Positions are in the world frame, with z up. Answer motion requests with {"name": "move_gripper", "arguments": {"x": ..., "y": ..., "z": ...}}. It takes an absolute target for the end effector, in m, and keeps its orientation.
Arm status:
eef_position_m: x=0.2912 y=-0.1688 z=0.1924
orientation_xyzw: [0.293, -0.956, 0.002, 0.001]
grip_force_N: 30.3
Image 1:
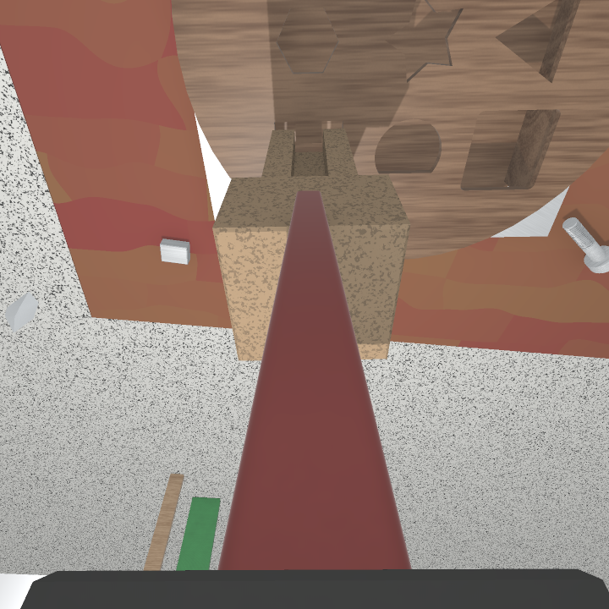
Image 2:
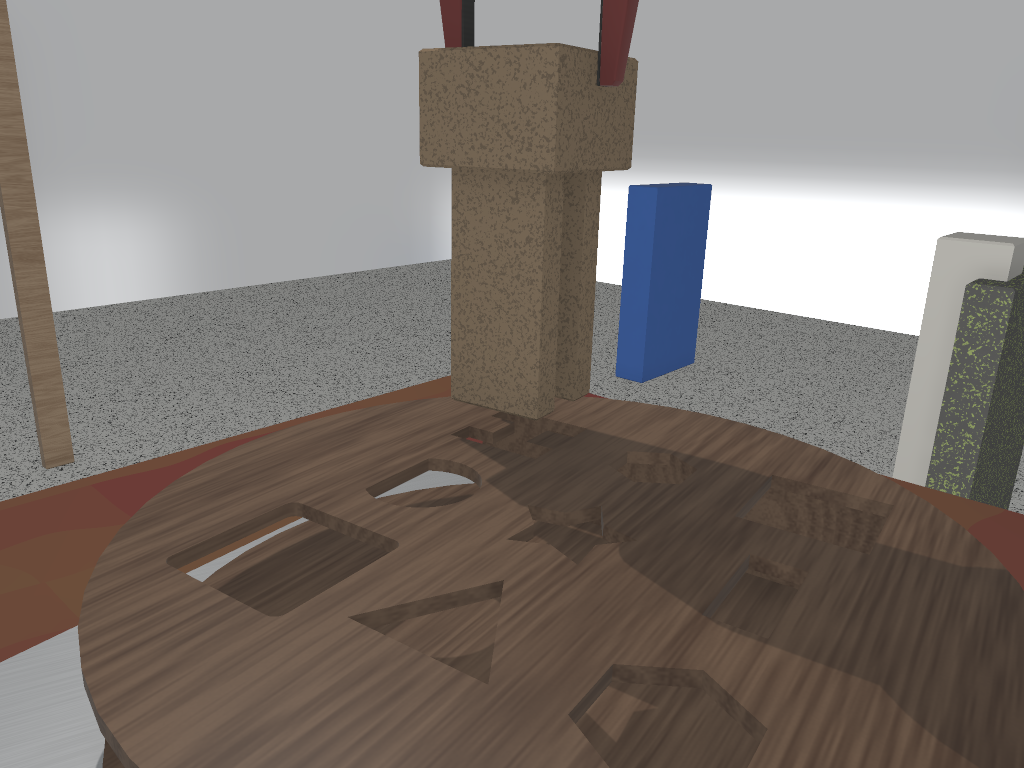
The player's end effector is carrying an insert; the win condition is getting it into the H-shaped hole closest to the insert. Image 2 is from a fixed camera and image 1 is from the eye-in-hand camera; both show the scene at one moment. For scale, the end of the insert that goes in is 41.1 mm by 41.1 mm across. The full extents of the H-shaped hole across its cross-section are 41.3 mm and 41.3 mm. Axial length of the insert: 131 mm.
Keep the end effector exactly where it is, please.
{"name": "move_gripper", "arguments": {"x": 0.2912, "y": -0.1688, "z": 0.1924}}
